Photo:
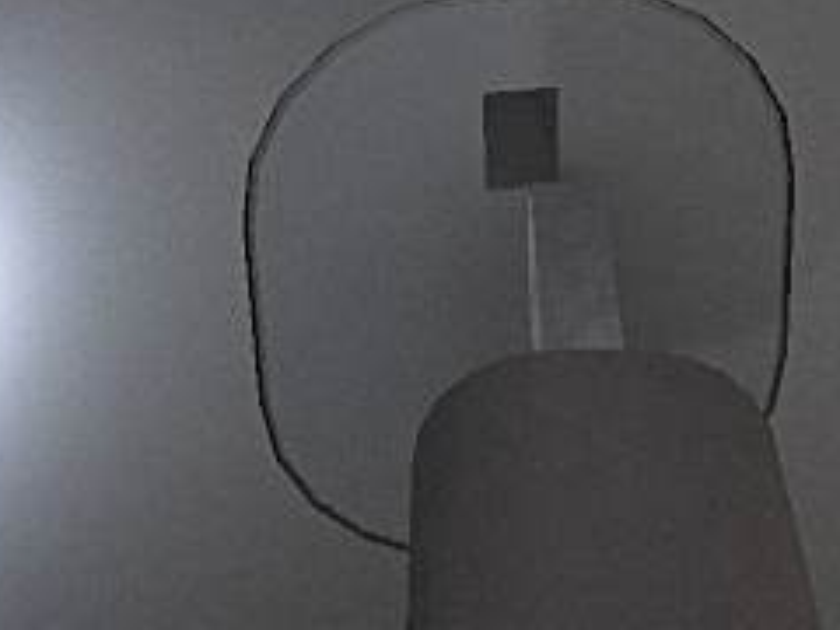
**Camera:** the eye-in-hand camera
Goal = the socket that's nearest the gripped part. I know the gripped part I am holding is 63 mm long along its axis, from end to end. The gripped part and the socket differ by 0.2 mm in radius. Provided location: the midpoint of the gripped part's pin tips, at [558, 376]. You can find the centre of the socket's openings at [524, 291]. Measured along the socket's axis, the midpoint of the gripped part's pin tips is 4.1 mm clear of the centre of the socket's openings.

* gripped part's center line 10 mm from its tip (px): [569, 503]
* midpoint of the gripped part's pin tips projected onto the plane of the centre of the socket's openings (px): [547, 331]
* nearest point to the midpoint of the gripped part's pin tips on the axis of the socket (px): [534, 335]

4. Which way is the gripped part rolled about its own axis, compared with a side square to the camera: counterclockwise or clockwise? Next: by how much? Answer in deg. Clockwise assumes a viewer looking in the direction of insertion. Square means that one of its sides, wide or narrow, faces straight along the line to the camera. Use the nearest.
5° clockwise

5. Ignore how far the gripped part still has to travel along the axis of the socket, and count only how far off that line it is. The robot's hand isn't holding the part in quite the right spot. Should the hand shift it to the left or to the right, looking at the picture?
It should shift it to the left.

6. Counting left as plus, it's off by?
-1 mm

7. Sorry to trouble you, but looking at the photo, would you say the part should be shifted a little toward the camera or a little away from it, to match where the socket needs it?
toward

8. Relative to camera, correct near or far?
Near

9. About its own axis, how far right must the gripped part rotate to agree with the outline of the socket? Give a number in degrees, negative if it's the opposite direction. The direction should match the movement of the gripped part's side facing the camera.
-2

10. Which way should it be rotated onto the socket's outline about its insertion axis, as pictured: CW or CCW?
CCW

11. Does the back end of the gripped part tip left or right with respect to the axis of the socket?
left

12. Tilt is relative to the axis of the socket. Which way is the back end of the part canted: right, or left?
It's canted left.
